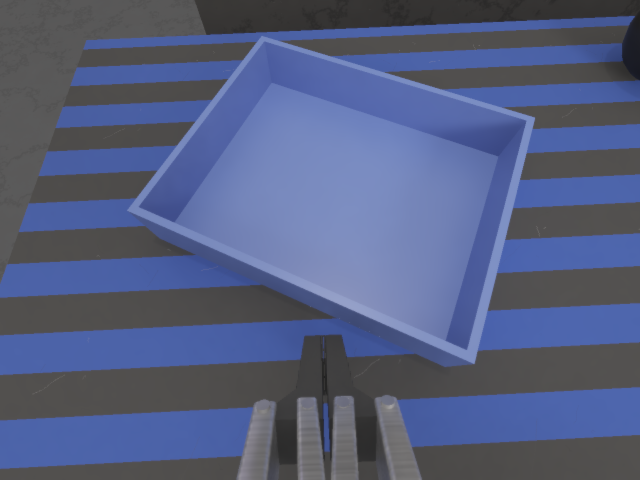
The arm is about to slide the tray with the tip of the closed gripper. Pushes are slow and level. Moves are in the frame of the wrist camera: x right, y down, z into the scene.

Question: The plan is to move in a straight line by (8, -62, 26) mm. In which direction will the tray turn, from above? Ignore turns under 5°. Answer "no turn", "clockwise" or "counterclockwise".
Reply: no turn
